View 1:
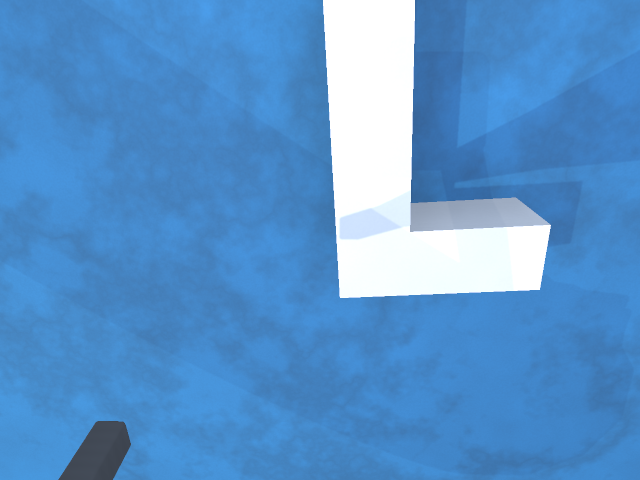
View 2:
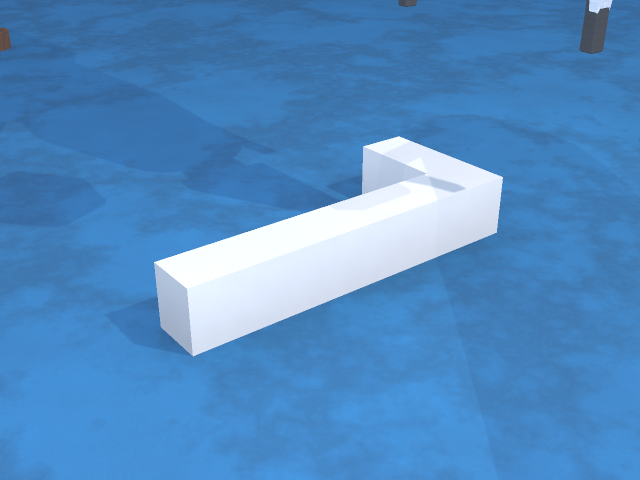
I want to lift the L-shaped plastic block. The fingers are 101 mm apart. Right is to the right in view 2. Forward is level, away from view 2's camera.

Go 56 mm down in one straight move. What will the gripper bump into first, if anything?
Nothing
